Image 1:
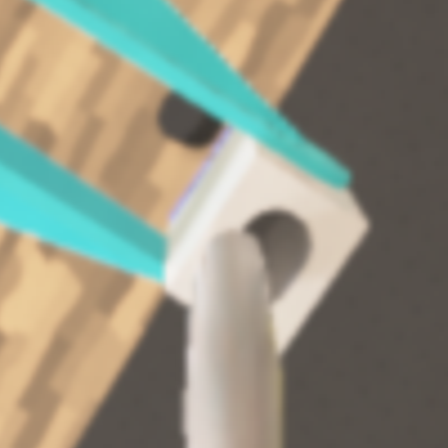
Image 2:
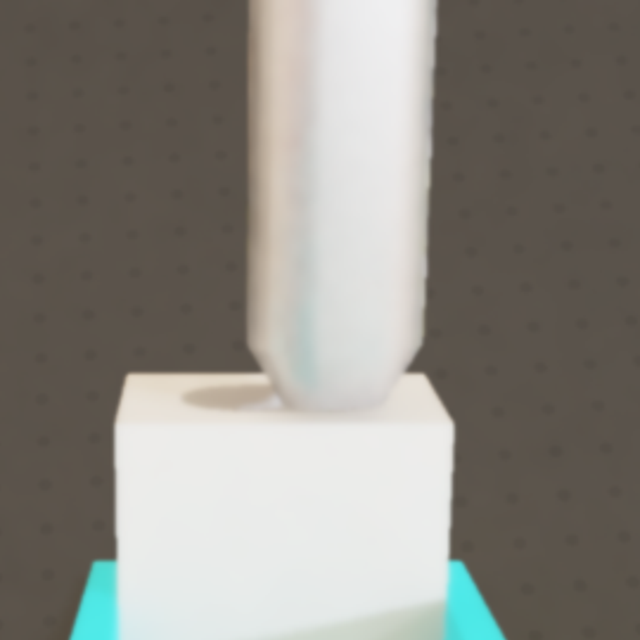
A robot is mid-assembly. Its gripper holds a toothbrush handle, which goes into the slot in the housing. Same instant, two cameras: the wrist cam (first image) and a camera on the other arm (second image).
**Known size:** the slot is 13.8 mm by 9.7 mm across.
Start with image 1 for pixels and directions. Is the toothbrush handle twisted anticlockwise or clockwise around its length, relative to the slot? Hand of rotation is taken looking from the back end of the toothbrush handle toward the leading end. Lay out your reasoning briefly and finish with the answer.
Across its leading end, its midline runs from (210, 259) to (243, 270)
Matched to the slot, that would run from (212, 255) to (241, 274)
So it's rolled about 14° anticlockwise
Final answer: Anticlockwise
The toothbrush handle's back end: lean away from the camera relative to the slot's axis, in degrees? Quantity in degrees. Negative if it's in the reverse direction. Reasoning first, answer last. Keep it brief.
If it were straight, the toothbrush handle would be seen about 15° from end-on
It's seen about 15° from end-on
Its back end leans 15 - 15 = 0°
Final answer: 0
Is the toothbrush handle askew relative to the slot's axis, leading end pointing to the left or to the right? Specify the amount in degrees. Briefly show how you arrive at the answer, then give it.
Leading end at (227, 265)
50 mm back along its center line: (234, 404)
If it were straight, that would be at (244, 409)
The difference has a component of 8.9 px to the left
At about 10.98 px/mm, that's 8.9 / 10.98 = 0.8 mm
Its back end leans asin(0.8 / 50) = 1° that way, so its leading end points to the right
Final answer: 1° right
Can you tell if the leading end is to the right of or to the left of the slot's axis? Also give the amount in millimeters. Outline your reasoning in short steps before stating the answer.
Leading end at (227, 265), slot at (266, 258)
Gap along the axis ≈ 0.5 mm
Pushed straight in, it lands at (227, 264)
Its miss has a component of 40.0 px to the left
Scale that way ≈ 7.73 px/mm
Offset = 40.0 / 7.73 = 5.2 mm
Final answer: 5.2 mm left
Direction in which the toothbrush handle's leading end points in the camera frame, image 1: [0.01, -0.20, 0.98]
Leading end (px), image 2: (333, 402)
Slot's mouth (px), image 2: (279, 397)
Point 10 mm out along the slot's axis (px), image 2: (281, 249)
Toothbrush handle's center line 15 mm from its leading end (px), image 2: (338, 170)
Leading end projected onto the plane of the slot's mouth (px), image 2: (333, 409)
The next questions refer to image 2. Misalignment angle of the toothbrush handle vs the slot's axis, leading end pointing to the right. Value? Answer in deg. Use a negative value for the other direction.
0
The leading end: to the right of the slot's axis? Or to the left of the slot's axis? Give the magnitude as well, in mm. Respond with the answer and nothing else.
3.6 mm right
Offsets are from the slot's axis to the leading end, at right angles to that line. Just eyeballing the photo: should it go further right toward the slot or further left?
It should go further left.
